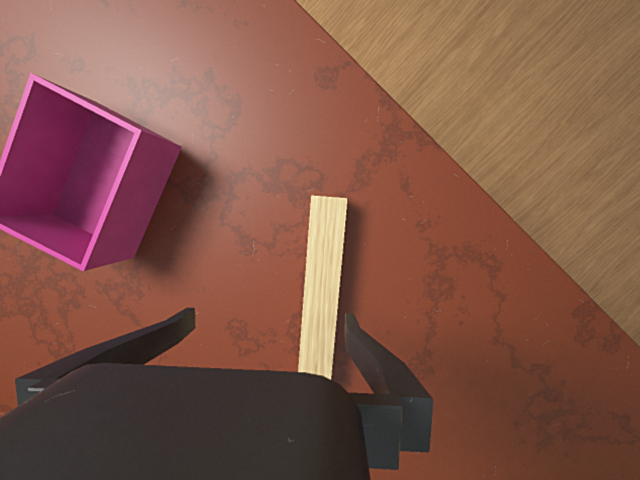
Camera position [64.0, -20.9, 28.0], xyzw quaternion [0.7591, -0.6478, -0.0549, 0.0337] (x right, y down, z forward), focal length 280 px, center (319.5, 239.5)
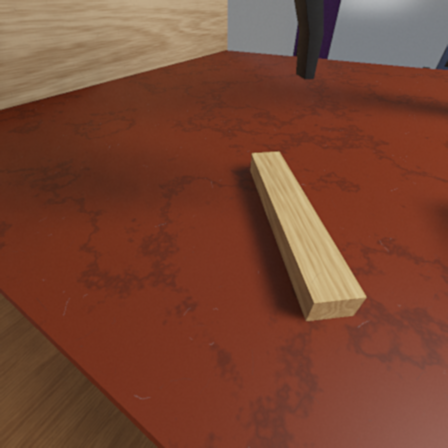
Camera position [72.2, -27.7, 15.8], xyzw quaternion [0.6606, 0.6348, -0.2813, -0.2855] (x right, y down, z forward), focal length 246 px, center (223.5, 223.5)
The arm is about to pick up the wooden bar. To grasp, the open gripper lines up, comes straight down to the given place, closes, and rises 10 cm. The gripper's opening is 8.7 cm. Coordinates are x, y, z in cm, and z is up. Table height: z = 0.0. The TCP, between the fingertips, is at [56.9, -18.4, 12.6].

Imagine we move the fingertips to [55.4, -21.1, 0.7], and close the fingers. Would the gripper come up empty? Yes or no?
No

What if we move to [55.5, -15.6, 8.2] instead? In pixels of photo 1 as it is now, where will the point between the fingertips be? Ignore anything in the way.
[243, 308]

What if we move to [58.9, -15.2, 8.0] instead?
[243, 262]
